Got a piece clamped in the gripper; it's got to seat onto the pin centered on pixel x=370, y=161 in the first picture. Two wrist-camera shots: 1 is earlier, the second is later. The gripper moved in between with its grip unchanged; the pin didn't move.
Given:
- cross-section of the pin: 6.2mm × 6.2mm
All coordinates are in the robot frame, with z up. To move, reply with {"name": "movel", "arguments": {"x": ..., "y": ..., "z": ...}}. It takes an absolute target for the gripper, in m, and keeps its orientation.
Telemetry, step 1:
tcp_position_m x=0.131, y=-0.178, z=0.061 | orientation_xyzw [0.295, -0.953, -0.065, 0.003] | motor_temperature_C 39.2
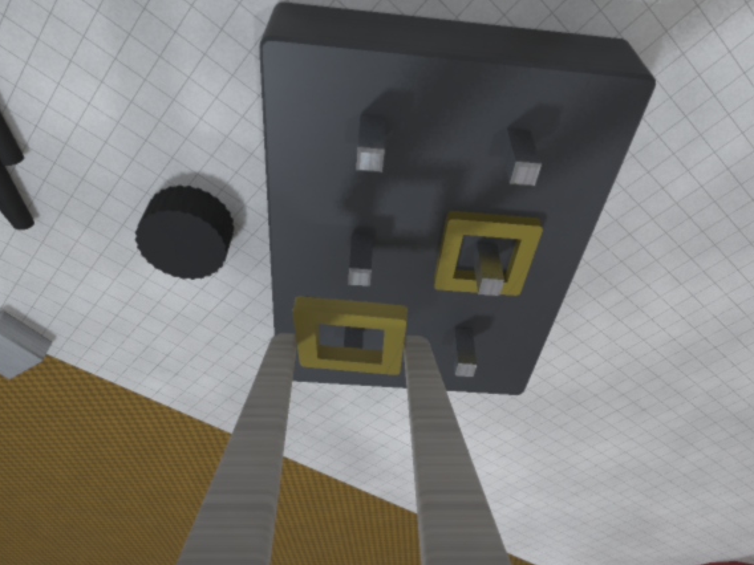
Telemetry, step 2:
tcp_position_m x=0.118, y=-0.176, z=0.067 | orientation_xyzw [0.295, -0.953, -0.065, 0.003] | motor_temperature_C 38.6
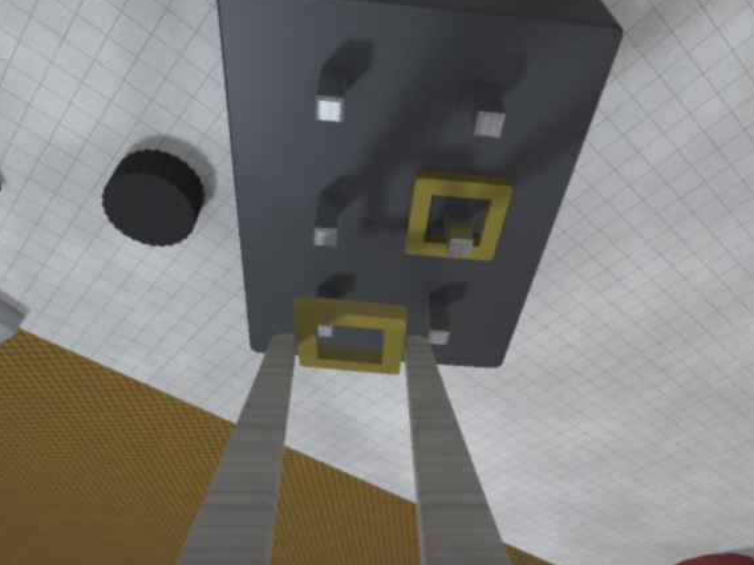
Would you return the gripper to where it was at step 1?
{"name": "movel", "arguments": {"x": 0.131, "y": -0.178, "z": 0.061}}

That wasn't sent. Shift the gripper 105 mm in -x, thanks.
{"name": "movel", "arguments": {"x": 0.013, "y": -0.176, "z": 0.067}}
